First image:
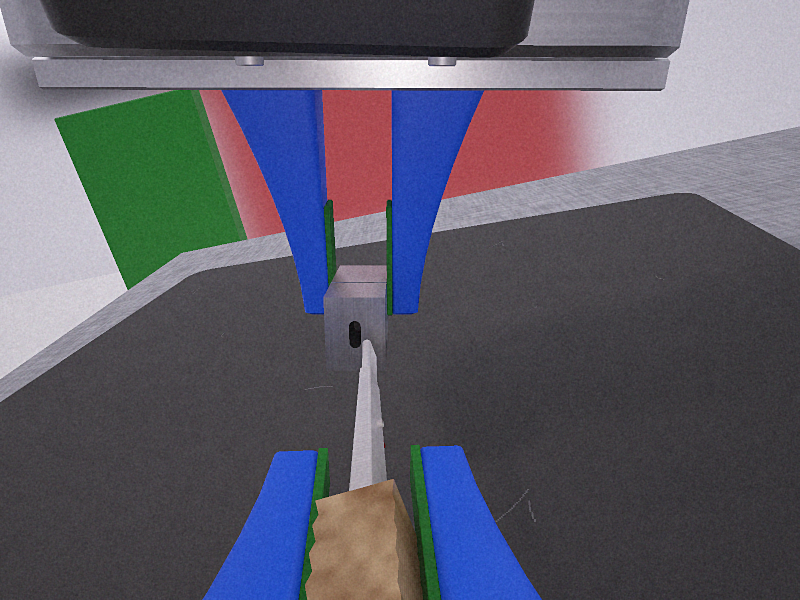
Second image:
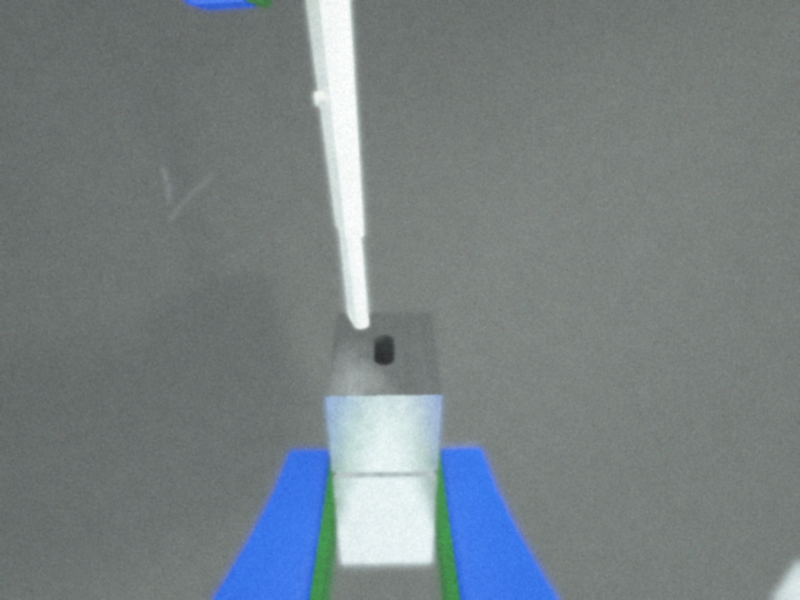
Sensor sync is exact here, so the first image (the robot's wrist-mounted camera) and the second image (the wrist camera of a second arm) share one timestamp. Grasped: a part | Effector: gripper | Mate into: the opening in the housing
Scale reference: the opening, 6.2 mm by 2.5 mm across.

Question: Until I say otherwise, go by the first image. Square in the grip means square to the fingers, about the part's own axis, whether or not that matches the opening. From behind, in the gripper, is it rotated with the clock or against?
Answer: against

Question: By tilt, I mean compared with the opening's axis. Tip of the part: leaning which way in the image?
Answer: Left

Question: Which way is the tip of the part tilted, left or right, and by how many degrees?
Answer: Left, 5 degrees

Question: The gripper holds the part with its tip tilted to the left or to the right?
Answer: The tip is tilted to the left.

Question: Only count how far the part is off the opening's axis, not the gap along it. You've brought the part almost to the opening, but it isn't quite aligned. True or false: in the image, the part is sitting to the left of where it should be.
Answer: False

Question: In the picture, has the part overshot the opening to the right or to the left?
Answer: It has overshot to the right.

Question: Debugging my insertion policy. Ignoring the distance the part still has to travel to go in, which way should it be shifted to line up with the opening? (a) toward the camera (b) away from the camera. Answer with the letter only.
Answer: a

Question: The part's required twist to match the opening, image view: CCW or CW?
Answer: CW

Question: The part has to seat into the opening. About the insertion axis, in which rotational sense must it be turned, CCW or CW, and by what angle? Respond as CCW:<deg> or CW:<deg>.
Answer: CW:17

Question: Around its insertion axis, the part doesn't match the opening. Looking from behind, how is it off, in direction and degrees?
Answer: Counter-clockwise by 17°

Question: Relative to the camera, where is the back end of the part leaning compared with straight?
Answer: Away from the camera
